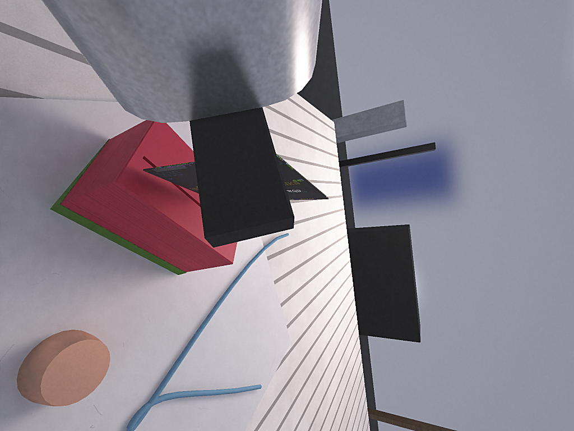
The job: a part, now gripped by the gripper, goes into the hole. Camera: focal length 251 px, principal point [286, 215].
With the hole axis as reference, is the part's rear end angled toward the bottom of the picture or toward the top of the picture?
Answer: down
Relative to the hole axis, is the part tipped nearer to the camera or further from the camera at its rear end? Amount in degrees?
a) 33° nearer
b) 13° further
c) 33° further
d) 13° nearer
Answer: d
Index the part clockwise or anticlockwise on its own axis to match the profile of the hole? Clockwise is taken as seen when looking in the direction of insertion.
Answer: clockwise
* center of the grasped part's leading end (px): [185, 187]
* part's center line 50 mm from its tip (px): [245, 183]
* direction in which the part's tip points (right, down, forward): [-0.85, -0.02, 0.53]
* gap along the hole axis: 5.0 mm
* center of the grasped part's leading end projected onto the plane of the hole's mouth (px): [179, 189]
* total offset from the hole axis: 1.2 mm
